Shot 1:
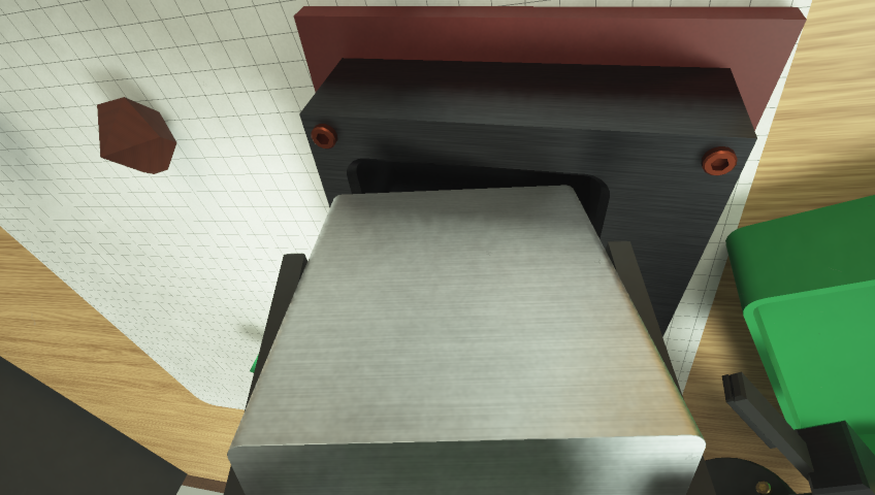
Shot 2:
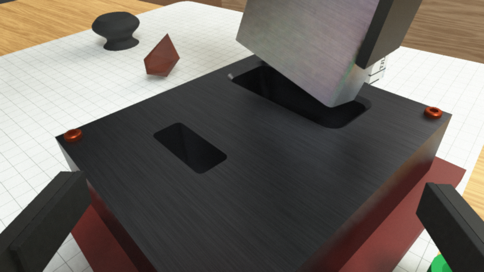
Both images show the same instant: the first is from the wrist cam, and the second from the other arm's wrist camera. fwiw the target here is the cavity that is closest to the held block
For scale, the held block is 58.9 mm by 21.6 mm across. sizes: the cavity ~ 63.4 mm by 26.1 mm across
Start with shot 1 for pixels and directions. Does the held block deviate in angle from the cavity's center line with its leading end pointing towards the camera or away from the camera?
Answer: away
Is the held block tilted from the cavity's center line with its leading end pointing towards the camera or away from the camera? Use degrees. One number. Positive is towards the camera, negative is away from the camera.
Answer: -17
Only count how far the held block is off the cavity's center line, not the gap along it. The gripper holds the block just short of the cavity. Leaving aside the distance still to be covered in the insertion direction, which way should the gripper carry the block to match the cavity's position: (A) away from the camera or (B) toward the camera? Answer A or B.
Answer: A
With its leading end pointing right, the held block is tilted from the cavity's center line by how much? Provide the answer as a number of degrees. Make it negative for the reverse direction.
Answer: -9
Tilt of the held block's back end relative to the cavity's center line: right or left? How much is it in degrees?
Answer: right, 9°
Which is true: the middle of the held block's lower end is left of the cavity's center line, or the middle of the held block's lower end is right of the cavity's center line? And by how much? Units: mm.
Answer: left, 3 mm
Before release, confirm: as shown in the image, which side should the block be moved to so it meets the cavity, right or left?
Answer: Right
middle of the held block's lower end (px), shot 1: (453, 228)
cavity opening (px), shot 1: (471, 211)
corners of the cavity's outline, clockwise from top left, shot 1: (350, 163), (604, 182), (587, 257), (368, 233)
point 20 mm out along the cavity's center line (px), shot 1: (457, 267)
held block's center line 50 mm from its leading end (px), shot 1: (459, 381)
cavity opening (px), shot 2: (293, 88)
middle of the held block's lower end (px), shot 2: (291, 67)
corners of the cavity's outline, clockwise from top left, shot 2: (227, 76), (263, 60), (371, 102), (334, 128)
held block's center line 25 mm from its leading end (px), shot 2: (314, 13)
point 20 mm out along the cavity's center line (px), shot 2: (295, 46)
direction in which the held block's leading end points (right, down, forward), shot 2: [-0.29, 0.76, 0.58]
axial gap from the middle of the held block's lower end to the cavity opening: 9 mm
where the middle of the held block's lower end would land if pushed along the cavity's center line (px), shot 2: (290, 85)
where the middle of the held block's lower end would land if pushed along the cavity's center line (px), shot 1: (460, 205)
